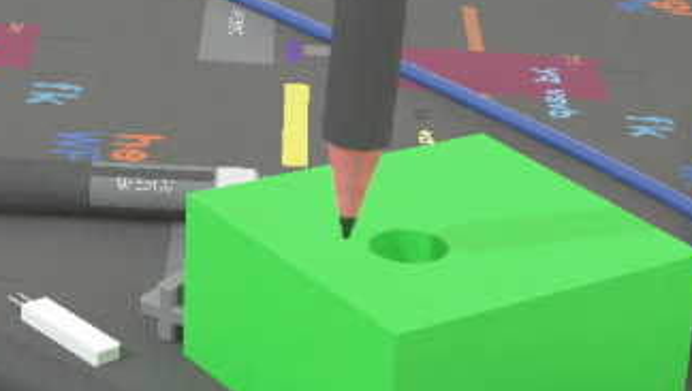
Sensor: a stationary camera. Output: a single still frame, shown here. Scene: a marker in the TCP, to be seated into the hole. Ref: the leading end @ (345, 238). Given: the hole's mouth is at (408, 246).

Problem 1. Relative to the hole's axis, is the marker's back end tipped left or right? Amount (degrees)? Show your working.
Leading end at (345, 238)
30 mm back along its center line: (361, 93)
If it were straight, that would be at (354, 91)
The difference has a component of 7.2 px right
At about 5.37 px/mm, that's 7.2 / 5.37 = 1.3 mm
Its back end leans asin(1.3 / 30) = 2° that way, so its leading end points left
Final answer: right, 2°

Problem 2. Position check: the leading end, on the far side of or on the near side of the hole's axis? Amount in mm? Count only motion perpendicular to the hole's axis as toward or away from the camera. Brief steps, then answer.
Leading end at (345, 238), hole at (408, 246)
Gap along the axis ≈ 3.2 mm
Pushed straight in, it lands at (344, 253)
Its miss has a component of 11.4 px to the near side
Scale that way ≈ 2.1 px/mm
Offset = 11.4 / 2.1 = 5.4 mm
Final answer: near side, 5.4 mm

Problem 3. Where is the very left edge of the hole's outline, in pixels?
(367, 243)

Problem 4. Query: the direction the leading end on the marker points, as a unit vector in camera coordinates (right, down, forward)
[-0.14, 0.88, 0.46]
